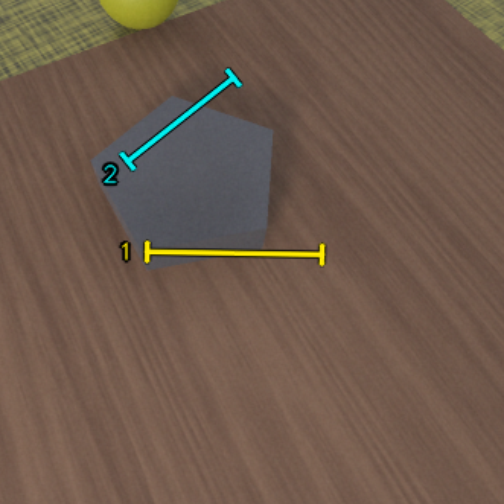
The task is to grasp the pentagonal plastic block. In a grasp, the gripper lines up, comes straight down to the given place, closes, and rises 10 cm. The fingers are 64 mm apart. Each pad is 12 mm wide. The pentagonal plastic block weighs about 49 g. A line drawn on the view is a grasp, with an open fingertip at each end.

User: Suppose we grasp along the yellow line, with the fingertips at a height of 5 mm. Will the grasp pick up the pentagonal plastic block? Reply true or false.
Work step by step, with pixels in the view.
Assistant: Open fingertips: (147, 251) and (322, 254)
Way in: a finger hits the pentagonal plastic block at (143, 223).
Answer: false
